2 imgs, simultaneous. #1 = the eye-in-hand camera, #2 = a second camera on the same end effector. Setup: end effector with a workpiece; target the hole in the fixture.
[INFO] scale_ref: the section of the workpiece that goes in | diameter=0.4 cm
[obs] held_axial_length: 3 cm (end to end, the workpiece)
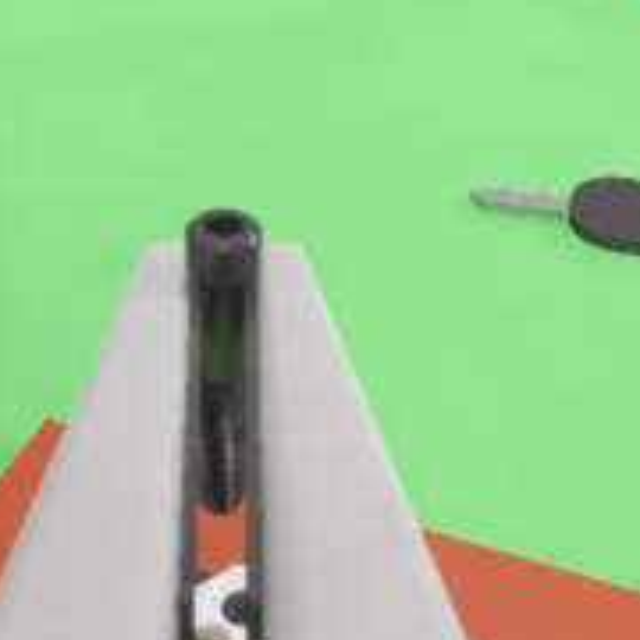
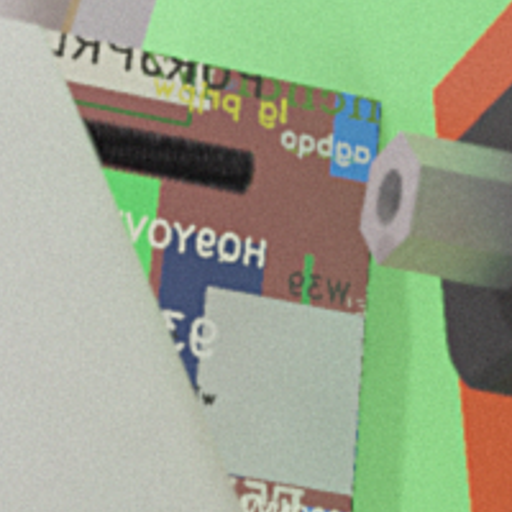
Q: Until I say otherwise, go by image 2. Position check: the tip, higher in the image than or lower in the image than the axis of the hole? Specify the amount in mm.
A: lower, 0.4 mm

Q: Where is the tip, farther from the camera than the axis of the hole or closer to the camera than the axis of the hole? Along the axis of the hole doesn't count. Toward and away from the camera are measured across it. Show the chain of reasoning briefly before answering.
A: Image 2: tip at x=247, y=173, hole at x=389, y=197
Image 1: tip at x=221, y=501, hole at x=245, y=608
Let g be the gap along the axis, d the offset away from image 2's camera, and s the offset downward in image 2
s ≈ 0.4 mm
In image 2 it looks 11.5 mm out along the axis: 0.92 g + 0.39 d = 11.5
In image 1 it looks -2.4 mm across the axis (right is positive): -0.59 d - 0.81 s = -2.4
Solving: g = 11.0 mm, d = 3.5 mm
So: farther
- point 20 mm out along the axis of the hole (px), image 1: x=249, y=445
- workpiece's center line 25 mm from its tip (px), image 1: x=223, y=274
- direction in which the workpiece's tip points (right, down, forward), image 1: [0.00, 0.84, 0.55]
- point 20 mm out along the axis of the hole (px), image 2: x=155, y=149
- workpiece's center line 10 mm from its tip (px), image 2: x=132, y=150
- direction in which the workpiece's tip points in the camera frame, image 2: [0.97, 0.20, 0.12]
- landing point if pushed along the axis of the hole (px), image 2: x=371, y=198
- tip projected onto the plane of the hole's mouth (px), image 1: x=220, y=586
